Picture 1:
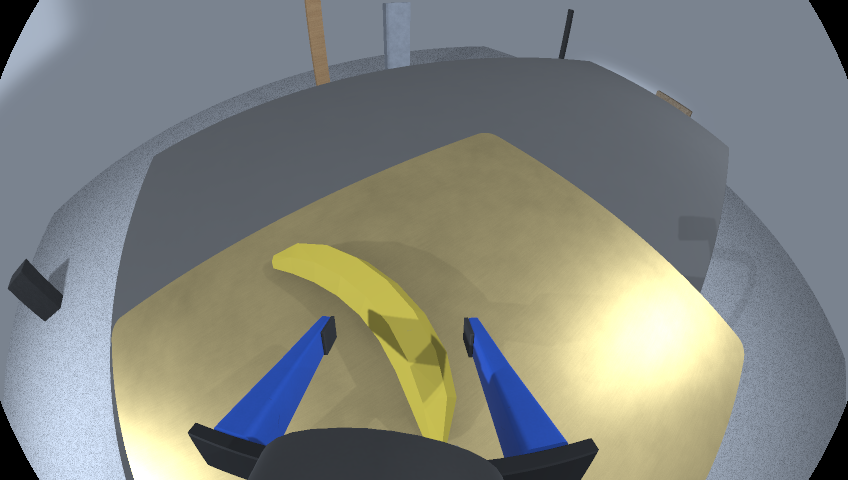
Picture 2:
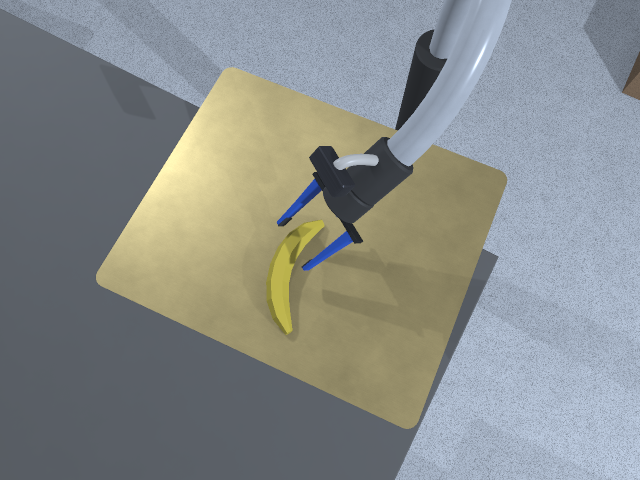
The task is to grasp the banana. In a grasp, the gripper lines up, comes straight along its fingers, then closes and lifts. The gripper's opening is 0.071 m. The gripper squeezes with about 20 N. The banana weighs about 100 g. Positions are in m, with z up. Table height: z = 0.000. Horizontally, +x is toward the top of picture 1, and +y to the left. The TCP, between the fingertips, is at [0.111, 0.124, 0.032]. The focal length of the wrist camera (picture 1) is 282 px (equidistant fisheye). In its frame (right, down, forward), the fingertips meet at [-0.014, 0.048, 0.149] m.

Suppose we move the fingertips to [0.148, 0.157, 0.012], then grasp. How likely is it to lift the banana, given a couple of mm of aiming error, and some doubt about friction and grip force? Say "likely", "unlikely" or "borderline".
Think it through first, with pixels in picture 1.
Open fingertips: [307, 285] and [406, 287]
Their height above the table: 0.012 m
Way in: a finger hits the banana at [405, 318].
Answer: unlikely

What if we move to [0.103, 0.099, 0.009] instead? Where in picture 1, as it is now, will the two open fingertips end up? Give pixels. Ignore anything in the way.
[381, 354] and [497, 351]

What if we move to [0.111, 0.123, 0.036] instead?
[334, 323] and [464, 325]
